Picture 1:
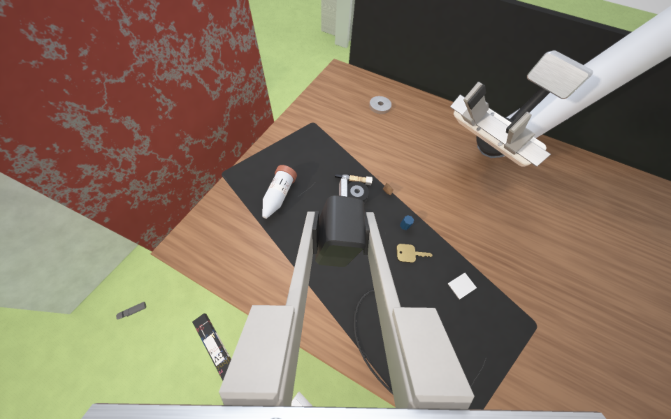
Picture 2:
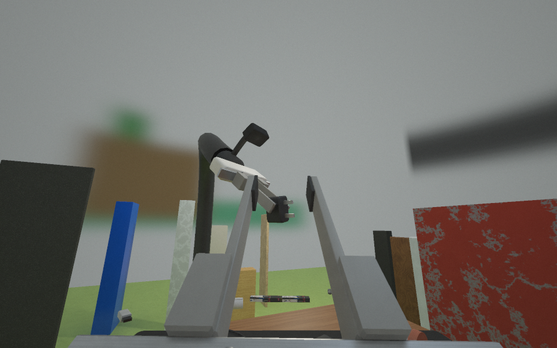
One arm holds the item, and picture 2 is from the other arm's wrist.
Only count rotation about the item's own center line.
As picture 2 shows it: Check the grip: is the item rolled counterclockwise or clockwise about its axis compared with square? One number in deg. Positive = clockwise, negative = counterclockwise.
-13.3

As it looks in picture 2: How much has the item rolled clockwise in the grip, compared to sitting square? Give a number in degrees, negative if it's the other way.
-13.3

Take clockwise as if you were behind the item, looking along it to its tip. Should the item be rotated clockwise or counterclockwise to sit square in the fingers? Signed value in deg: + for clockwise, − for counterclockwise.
-13.3

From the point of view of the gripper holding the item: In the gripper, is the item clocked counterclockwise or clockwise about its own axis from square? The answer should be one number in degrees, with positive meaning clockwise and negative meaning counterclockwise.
13.3
